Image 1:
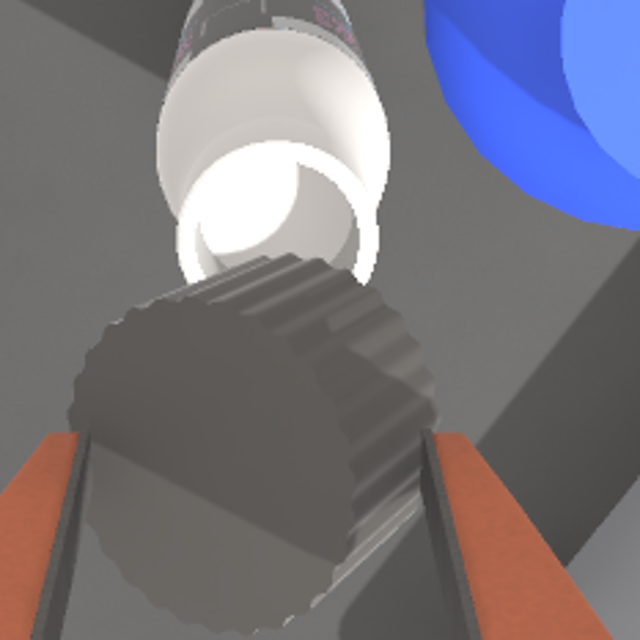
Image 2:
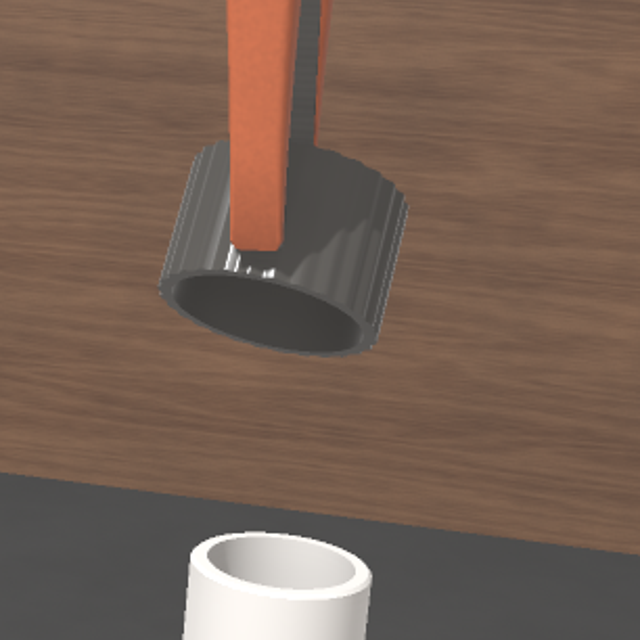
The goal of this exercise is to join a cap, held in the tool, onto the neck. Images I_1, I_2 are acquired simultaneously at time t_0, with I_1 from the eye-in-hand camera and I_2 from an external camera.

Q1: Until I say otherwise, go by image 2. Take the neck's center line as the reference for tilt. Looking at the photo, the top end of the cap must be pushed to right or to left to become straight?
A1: left
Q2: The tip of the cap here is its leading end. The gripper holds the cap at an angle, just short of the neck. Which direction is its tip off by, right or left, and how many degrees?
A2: Left, 8 degrees
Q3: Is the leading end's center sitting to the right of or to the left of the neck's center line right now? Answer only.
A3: left
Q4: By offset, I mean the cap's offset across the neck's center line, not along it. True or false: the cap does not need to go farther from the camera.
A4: False
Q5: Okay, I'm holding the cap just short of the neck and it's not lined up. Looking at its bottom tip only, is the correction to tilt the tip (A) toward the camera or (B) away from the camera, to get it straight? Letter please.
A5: B
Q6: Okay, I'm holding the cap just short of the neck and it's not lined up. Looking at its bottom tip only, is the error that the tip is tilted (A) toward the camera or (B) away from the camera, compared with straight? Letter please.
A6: A
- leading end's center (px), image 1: [300, 402]
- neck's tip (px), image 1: [277, 240]
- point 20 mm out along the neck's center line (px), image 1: [280, 301]
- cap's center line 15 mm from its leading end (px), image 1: [222, 452]
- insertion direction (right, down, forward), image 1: [0.00, -0.15, 0.99]
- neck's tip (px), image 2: [281, 561]
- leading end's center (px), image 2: [266, 315]
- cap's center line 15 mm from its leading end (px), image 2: [293, 212]
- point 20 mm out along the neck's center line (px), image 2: [295, 419]
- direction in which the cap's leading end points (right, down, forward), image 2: [-0.27, 0.92, -0.27]
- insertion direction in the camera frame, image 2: [-0.07, 0.98, 0.20]
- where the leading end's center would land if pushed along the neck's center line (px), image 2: [242, 560]
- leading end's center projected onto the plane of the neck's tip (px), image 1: [291, 280]
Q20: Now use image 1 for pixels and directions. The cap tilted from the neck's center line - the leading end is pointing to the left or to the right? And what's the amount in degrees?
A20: right, 29°
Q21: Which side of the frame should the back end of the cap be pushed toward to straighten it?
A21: Right
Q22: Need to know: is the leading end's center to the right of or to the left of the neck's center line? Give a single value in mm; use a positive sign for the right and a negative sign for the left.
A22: 1.4
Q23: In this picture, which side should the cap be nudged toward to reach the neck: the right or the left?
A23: It should be nudged toward the left.
